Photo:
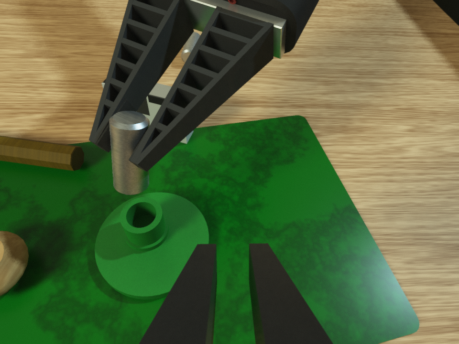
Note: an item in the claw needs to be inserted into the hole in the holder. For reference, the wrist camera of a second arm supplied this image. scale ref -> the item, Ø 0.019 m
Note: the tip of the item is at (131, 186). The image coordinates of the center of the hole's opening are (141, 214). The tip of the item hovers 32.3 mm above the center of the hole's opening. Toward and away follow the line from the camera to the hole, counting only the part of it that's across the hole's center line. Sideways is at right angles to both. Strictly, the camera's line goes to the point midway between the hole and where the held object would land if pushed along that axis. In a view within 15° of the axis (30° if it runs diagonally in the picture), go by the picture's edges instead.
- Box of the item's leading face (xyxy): [117, 178, 145, 195]
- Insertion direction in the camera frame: [-0.06, 0.61, 0.79]
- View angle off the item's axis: 52°
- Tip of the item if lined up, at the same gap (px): (131, 186)
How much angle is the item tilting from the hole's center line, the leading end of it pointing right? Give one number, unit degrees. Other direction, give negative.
-13
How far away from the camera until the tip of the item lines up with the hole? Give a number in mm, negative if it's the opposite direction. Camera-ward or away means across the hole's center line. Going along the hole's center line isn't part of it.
0.1
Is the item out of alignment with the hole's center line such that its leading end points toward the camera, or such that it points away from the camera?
Toward
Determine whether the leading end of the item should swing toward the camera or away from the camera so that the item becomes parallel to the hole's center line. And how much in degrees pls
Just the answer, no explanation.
Away, 14°
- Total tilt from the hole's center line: 19°
